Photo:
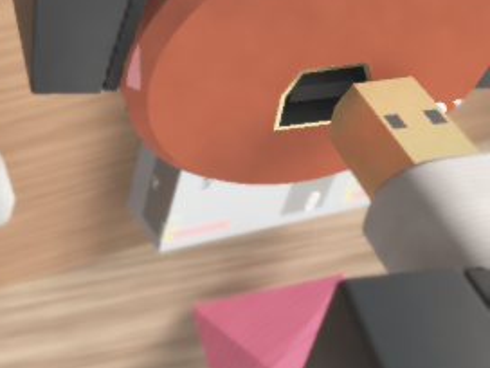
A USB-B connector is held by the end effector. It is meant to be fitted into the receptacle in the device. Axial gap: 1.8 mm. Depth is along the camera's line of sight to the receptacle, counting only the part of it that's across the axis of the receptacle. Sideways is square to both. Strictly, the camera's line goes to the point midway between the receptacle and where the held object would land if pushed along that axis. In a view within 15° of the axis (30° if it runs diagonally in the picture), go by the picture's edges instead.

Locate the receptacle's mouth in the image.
(325, 96)

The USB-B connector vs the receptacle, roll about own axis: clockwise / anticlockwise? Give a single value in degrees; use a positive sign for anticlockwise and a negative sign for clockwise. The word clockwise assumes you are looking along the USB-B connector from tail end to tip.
0.0

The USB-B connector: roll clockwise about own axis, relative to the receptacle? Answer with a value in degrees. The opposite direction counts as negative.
0.0

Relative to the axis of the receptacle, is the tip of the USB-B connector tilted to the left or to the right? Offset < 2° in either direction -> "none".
none

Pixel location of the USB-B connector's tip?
(372, 104)

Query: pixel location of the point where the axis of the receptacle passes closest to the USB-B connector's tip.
(333, 108)

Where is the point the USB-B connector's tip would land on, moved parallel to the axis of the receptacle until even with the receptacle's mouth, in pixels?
(363, 92)
